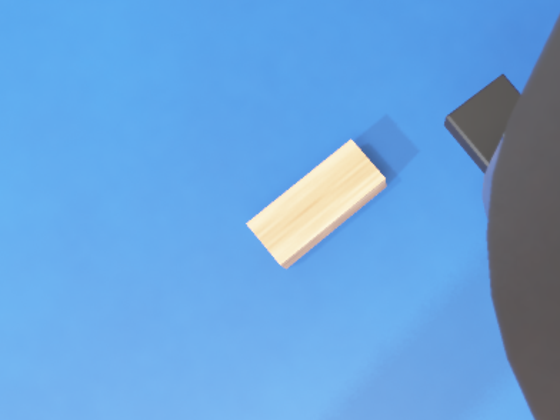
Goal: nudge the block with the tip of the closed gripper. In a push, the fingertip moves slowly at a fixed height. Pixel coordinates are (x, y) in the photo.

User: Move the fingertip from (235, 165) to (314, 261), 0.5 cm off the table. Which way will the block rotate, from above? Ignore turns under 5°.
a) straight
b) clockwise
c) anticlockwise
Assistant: c
